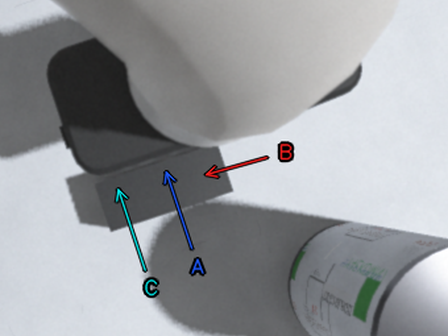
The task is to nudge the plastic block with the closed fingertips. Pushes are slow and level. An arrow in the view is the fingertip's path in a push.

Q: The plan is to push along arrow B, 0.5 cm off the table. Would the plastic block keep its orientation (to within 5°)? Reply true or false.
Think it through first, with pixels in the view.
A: The push goes from (267, 157) to (206, 174).
In the view, it goes mostly left.
The center of mass is at (162, 187).
The push's line passes through the center of mass.
Pushing left, through the center of mass, slides it with almost no turn.
Answer: true
